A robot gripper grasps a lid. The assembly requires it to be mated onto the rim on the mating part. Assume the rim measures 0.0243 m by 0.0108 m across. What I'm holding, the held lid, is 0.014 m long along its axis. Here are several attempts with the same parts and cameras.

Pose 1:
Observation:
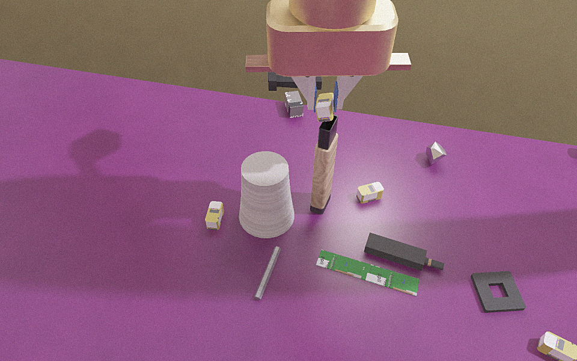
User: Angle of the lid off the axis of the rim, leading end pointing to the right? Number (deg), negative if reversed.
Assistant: +15
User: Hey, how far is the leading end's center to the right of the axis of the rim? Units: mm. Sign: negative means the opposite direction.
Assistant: -2.4
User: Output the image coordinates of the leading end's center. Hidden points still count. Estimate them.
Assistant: (326, 114)

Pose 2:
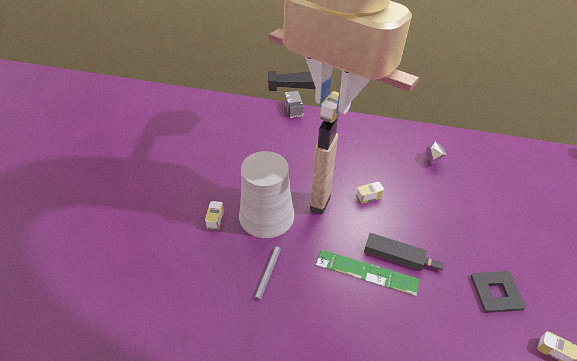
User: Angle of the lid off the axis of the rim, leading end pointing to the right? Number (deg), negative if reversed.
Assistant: -2
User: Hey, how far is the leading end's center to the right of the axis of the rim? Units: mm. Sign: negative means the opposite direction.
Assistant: +1.7
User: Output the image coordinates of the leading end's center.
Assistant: (331, 113)

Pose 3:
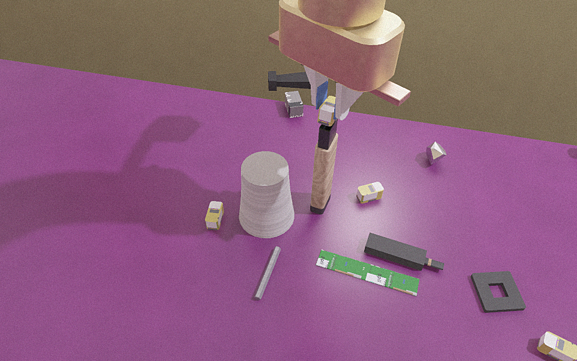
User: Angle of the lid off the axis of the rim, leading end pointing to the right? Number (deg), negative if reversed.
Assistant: -4
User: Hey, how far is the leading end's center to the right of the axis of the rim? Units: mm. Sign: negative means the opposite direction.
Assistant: -0.4
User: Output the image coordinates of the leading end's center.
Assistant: (328, 117)

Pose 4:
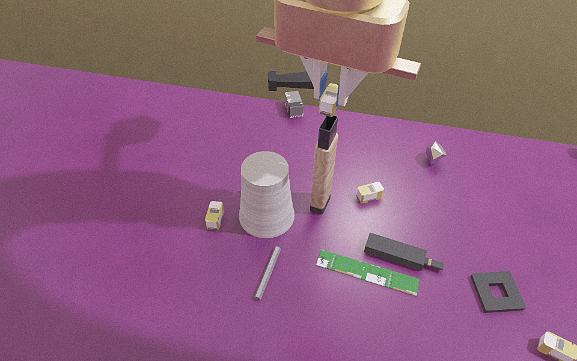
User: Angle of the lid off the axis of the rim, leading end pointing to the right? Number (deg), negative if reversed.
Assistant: 0
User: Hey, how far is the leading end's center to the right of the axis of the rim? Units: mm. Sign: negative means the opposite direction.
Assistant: 0.0
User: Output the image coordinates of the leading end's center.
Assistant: (330, 106)

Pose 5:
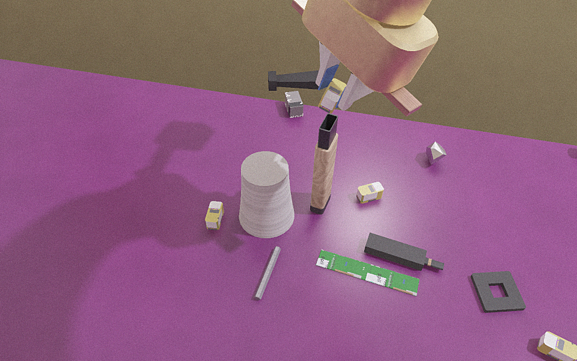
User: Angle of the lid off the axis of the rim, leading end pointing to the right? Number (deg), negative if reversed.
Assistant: -15
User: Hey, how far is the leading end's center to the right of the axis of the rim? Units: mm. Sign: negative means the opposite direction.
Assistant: -1.1
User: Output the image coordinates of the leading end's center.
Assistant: (329, 101)

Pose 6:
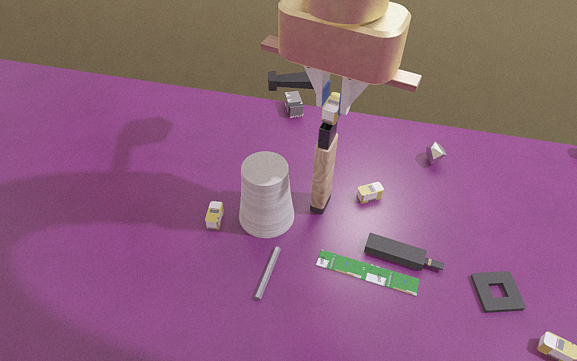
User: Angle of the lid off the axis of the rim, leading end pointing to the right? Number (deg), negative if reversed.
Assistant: 0
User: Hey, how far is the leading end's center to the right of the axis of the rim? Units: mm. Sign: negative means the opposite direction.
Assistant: +2.8
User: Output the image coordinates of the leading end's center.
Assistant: (332, 114)

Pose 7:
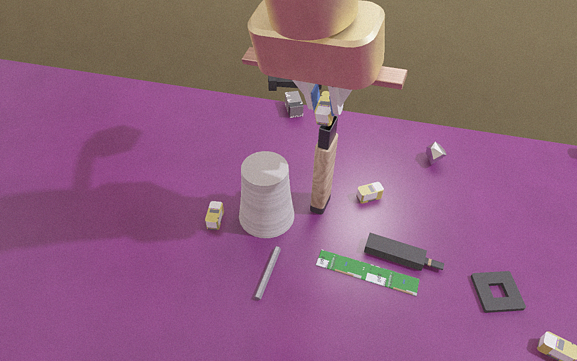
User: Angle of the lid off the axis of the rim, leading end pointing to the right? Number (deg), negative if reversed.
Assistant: +9
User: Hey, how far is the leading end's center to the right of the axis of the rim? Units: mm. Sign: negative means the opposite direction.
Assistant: -2.0
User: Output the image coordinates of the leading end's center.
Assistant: (327, 114)

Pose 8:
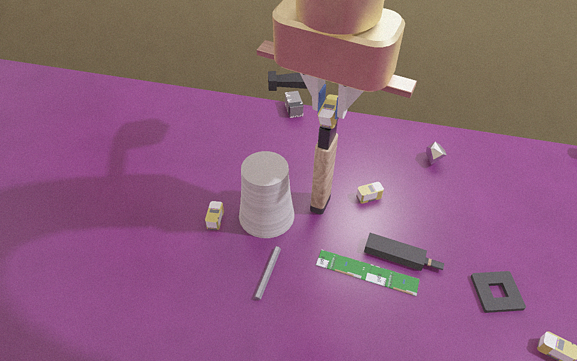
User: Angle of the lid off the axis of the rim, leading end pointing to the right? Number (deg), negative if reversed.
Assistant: +12
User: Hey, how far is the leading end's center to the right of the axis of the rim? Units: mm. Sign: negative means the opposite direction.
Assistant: +2.2
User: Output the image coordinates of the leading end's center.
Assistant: (331, 117)
